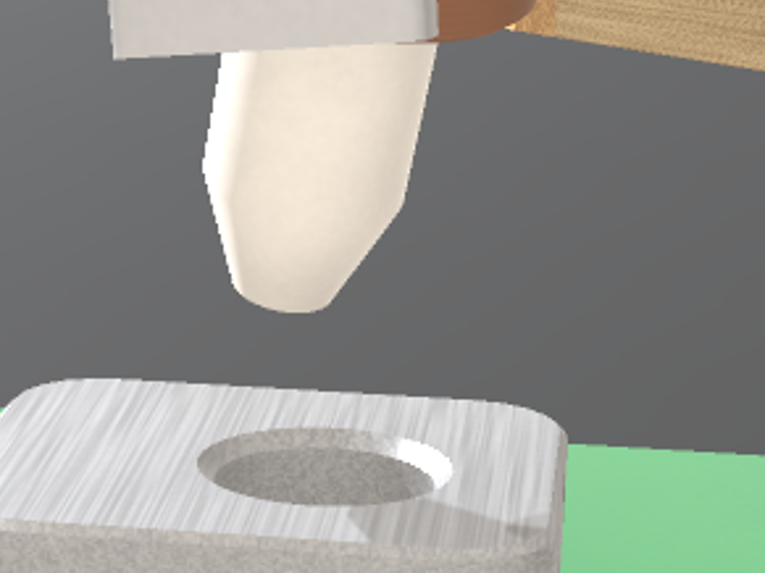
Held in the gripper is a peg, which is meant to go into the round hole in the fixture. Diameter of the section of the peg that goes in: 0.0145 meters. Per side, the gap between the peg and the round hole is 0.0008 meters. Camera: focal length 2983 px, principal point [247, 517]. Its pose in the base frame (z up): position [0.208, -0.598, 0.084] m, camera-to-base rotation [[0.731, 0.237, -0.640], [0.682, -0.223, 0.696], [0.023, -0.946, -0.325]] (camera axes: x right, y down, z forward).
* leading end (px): [282, 287]
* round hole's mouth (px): [324, 465]
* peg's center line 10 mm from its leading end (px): [306, 164]
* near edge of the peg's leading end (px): [279, 311]
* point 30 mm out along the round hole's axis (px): [338, 55]
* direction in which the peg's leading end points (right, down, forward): [-0.17, 0.83, 0.53]
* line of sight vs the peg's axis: 62.7°
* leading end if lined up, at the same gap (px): [330, 302]
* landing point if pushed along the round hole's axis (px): [278, 448]
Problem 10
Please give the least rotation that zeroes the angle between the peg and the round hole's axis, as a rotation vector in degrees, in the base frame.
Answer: [-4, -15, 0]
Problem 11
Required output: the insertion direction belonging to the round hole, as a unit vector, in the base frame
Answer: [0.00, 0.00, -1.00]
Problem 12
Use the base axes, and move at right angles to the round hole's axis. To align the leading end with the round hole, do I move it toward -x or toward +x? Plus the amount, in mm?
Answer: 5.0 mm +x
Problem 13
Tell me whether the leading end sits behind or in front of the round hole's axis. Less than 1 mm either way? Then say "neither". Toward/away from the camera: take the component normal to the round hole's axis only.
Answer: behind
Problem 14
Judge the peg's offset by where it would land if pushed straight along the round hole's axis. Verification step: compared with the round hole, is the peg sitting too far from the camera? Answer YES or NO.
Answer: YES
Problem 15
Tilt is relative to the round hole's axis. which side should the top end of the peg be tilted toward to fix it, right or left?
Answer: left
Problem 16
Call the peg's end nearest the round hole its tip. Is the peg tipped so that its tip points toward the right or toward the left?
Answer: Its tip points toward the left.
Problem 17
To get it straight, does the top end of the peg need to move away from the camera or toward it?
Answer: Away
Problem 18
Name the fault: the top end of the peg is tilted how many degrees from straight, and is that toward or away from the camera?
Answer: 13.1 degrees toward the camera
